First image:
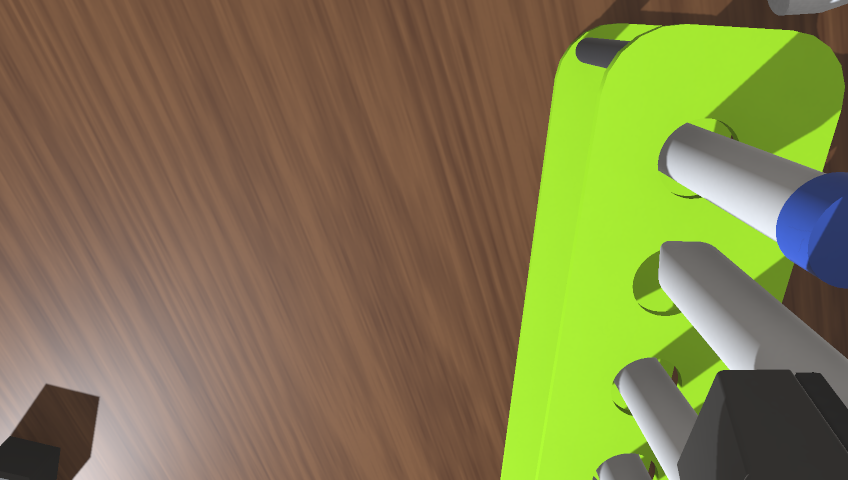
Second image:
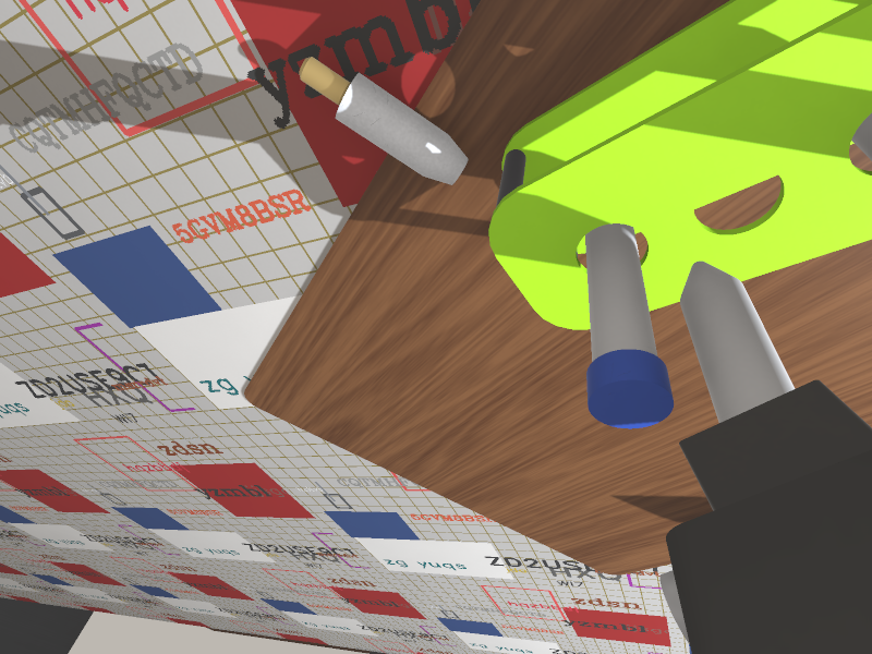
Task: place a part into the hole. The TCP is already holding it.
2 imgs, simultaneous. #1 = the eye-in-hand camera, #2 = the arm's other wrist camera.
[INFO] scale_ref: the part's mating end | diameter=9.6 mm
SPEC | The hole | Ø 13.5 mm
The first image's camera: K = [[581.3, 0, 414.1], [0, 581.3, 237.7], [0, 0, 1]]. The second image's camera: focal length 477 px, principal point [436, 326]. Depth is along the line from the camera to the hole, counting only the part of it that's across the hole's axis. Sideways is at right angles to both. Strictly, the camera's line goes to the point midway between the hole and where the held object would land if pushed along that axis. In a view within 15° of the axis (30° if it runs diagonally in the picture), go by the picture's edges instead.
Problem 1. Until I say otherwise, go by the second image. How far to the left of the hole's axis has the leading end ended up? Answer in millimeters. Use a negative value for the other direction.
9.0
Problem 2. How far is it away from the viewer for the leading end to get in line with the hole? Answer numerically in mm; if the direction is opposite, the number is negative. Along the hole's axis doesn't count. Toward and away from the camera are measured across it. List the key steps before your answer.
The second image: leading end at [699, 266], hole at [737, 202]
The first image: leading end at [667, 247], hole at [670, 282]
Let g be the gap along the axis, d the offset away from the second image's camera, and s the offset to the right in the second image
s ≈ -9.0 mm
In the second image it looks 7.5 mm out along the axis: 0.57 g + 0.82 d + 0.06 s = 7.5
In the first image it looks -4.4 mm out along the axis: 0.56 g - 0.63 d + 0.54 s = -4.4
Solving: g = 6.7 mm, d = 5.2 mm
Answer: -5.2
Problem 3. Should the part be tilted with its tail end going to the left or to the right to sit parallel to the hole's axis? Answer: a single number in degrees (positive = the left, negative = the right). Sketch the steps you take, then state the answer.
Leading end at [699, 266]
30 mm back along its center line: [753, 399]
If it were straight, that would be at [742, 401]
The difference has a component of 10.8 px to the right
At about 8.59 px/mm, that's 10.8 / 8.59 = 1.3 mm
Its tail end leans asin(1.3 / 30) = 2° that way, so its leading end points to the left
Answer: 2
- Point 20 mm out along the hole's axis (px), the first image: [728, 340]
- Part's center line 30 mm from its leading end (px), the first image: [773, 353]
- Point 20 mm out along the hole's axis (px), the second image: [773, 273]
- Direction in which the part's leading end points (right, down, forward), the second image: [0.15, -0.68, 0.71]
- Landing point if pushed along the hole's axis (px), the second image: [692, 244]
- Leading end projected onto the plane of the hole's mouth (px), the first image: [651, 233]
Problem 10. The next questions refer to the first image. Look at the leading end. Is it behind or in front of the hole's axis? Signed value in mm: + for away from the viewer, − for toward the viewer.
-9.7
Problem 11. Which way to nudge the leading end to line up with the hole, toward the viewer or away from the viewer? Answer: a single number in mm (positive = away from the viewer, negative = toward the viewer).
9.7
